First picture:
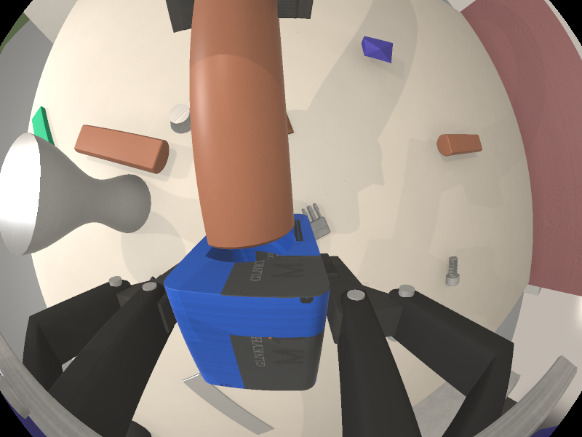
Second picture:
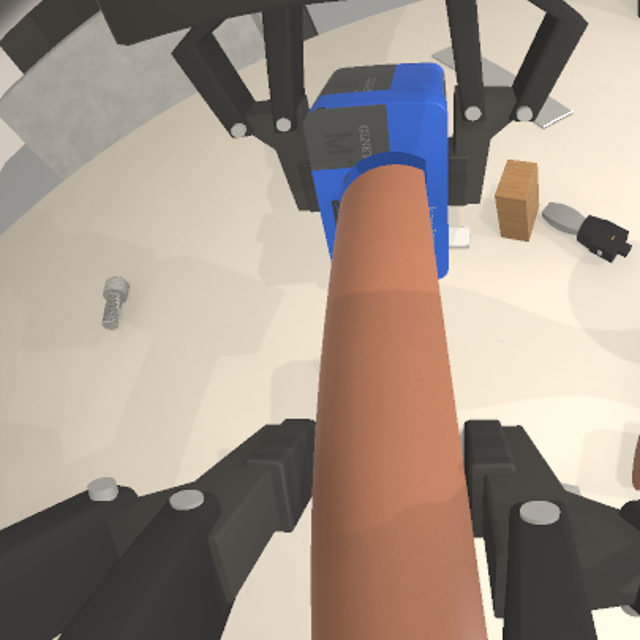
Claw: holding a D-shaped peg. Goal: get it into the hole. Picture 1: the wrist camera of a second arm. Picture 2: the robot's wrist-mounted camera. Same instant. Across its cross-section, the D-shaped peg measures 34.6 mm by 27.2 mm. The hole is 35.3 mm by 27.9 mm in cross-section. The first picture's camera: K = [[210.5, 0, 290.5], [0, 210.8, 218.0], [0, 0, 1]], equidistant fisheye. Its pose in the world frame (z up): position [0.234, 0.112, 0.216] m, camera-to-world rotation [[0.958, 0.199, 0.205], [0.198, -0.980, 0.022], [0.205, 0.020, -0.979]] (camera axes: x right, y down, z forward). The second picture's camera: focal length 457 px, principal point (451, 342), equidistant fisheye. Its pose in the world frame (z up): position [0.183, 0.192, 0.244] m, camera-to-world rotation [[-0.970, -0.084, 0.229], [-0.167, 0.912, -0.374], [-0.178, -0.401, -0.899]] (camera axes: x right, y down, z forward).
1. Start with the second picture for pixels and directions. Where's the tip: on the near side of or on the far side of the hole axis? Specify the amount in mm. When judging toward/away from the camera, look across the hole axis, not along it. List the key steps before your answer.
The second picture: tip at (394, 211), hole at (394, 201)
The first picture: tip at (246, 229), hole at (246, 239)
Let g be the gap along the axis, d the offset away from the second picture's camera, and s the offset to the right in the second picture
s ≈ 0.4 mm
In the second picture it looks 3.3 mm out along the axis: 0.54 g + 0.84 d = 3.3
In the first picture it looks 3.3 mm out along the axis: 0.93 g + 0.34 d + 0.14 s = 3.3
Solving: g = 2.7 mm, d = 2.2 mm
Final answer: Far side, 2.2 mm
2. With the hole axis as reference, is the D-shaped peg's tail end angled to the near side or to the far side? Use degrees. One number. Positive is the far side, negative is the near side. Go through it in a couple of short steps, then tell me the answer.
Tip at (394, 211)
50 mm back along its center line: (399, 329)
If it were straight, that would be at (383, 333)
The difference has a component of 4.5 px to the near side
At about 2.81 px/mm, that's 4.5 / 2.81 = 1.6 mm
Its tail end leans asin(1.6 / 50) = 2° that way, so its tip points to the far side
Final answer: -2
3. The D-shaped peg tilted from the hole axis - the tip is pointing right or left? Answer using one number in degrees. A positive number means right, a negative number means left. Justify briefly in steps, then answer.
Tip at (394, 211)
50 mm back along its center line: (399, 329)
If it were straight, that would be at (383, 333)
The difference has a component of 15.1 px right
At about 4.29 px/mm, that's 15.1 / 4.29 = 3.5 mm
Its tail end leans asin(3.5 / 50) = 4° that way, so its tip points left
Final answer: -4
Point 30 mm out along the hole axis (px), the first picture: (242, 152)
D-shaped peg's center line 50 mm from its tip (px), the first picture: (232, 88)
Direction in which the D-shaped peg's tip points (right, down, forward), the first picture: [0.07, 0.95, 0.30]
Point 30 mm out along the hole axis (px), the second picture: (388, 262)
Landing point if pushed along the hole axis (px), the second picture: (395, 207)
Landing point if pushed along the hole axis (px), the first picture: (247, 236)
